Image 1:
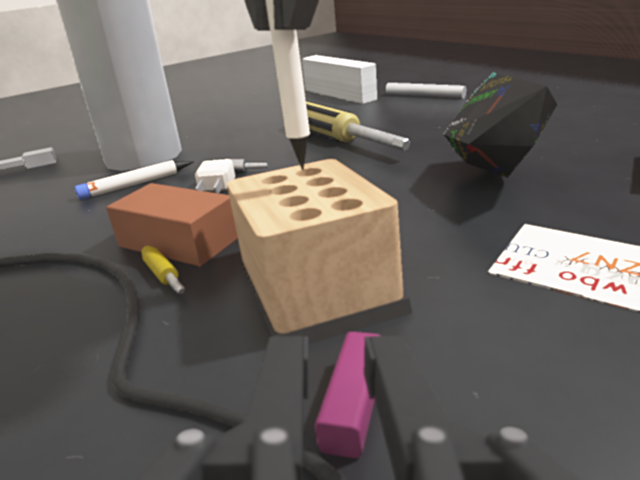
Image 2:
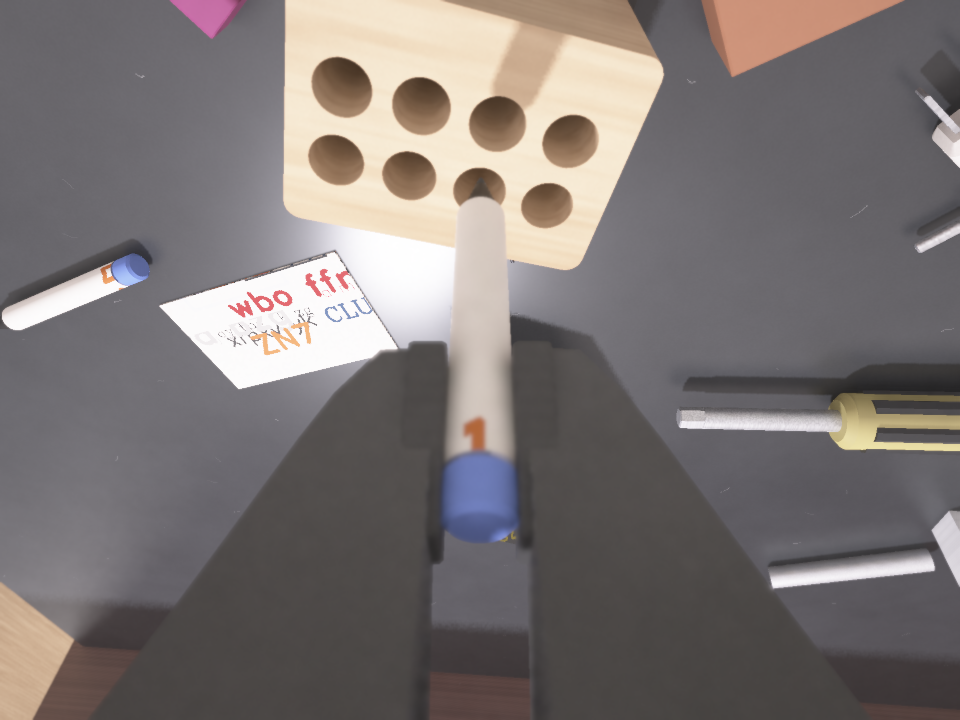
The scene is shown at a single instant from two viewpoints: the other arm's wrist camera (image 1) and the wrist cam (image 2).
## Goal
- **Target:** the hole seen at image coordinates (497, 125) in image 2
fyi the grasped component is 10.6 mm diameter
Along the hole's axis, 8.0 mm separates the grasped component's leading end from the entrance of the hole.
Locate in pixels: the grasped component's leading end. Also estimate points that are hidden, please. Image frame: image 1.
x=302, y=169
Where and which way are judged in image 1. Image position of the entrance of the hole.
x=283, y=189
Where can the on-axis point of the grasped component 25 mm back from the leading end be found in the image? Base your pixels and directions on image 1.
x=295, y=115
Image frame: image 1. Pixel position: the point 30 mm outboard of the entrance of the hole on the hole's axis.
x=273, y=126
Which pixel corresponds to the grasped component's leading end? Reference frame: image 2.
x=480, y=179
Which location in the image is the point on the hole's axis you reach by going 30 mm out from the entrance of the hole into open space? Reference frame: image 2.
x=500, y=193
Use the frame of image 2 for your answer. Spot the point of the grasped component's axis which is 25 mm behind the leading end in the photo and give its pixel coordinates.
x=480, y=241
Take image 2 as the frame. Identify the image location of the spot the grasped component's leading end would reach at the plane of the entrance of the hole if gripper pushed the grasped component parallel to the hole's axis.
x=480, y=162
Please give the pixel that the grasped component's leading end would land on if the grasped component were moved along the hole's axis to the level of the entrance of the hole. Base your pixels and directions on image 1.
x=305, y=185
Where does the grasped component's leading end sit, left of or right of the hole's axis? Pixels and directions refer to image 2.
Left
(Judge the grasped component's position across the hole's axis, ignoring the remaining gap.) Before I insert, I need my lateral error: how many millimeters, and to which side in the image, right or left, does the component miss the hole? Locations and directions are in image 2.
4 mm, left
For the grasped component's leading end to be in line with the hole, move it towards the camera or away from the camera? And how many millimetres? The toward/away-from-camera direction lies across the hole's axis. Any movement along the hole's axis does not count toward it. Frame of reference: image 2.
9 mm towards
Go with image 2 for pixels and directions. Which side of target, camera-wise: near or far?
Far.
